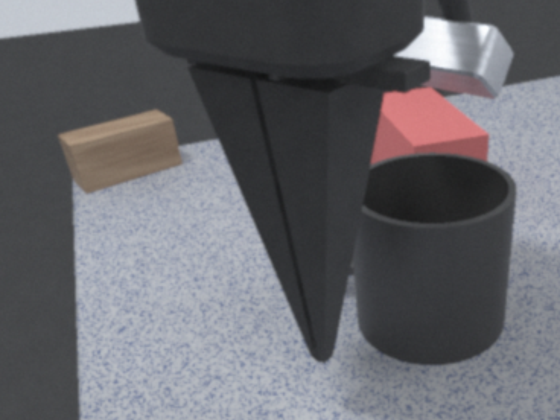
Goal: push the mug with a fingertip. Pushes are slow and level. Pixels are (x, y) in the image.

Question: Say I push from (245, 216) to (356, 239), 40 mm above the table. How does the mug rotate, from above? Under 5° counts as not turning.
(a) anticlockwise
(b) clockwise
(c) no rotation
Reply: c
